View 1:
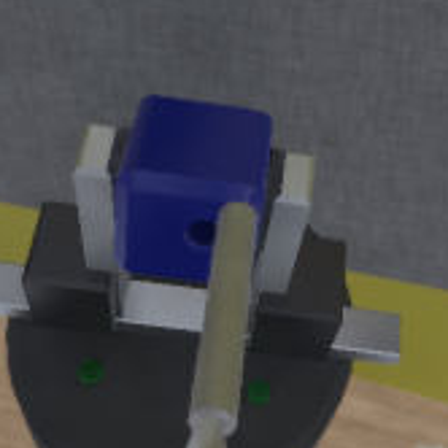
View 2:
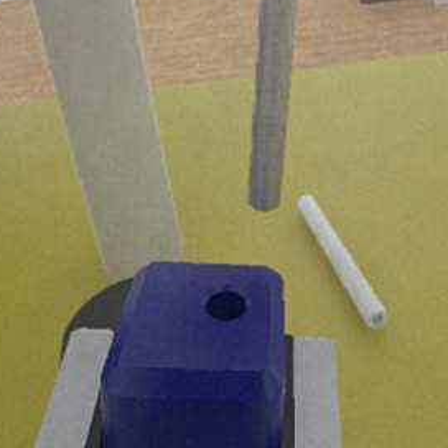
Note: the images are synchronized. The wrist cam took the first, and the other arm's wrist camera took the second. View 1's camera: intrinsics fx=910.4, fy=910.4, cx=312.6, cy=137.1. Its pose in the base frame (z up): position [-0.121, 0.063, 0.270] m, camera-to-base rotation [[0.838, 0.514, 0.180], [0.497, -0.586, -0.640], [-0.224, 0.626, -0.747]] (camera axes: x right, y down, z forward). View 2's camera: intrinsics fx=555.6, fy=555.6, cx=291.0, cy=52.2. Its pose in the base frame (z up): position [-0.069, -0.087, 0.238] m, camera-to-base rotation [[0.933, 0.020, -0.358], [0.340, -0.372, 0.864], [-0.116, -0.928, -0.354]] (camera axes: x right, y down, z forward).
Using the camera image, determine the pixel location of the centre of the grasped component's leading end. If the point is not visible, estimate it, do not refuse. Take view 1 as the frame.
(238,213)
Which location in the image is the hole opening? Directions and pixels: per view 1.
(205,235)
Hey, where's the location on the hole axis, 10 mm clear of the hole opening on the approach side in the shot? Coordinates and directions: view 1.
(196,288)
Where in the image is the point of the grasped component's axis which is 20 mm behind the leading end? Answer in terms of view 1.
(223,331)
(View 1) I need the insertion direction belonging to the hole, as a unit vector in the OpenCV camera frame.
[0.03, -0.64, 0.76]
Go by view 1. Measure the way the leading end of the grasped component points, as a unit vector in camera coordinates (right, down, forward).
[0.02, -0.61, 0.79]
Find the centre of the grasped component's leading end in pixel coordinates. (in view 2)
(263,203)
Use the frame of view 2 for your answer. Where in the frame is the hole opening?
(226,301)
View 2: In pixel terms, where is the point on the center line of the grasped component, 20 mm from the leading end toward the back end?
(273,77)
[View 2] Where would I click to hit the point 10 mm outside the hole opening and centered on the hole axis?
(229,238)
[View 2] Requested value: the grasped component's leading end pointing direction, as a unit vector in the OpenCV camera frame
[-0.08, 0.96, 0.28]
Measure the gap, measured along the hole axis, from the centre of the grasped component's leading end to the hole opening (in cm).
0.69
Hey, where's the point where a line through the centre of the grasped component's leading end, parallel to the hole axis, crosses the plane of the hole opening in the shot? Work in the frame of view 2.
(261,242)
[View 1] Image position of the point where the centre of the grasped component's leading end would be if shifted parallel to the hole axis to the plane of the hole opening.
(243,178)
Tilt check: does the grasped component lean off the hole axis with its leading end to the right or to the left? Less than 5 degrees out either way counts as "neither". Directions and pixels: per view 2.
neither
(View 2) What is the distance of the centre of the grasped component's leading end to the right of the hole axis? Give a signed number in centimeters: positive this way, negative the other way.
0.44
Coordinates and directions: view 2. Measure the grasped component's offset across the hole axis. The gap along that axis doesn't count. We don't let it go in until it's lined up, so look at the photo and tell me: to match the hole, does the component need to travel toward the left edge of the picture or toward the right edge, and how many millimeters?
Toward the left edge, 4.4 mm
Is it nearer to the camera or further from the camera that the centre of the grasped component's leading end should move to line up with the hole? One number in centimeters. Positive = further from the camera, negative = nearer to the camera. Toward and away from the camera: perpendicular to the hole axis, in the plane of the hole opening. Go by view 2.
-1.24
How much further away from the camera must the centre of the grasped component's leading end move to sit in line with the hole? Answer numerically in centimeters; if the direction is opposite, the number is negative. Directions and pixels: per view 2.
-1.24
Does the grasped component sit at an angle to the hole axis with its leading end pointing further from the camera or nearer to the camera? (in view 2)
nearer
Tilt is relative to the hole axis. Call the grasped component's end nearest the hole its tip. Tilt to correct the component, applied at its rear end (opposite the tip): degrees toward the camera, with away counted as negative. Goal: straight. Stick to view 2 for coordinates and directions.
3°
